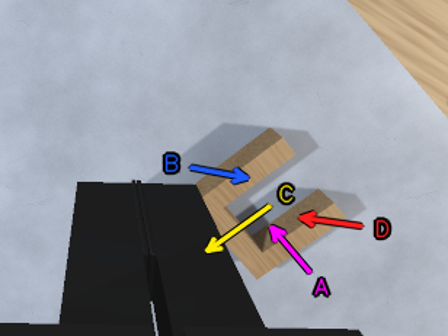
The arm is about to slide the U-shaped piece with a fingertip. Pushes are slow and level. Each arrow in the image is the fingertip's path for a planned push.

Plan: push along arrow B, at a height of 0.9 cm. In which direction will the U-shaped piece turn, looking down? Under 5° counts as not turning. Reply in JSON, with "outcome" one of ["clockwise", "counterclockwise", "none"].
{"outcome": "clockwise"}
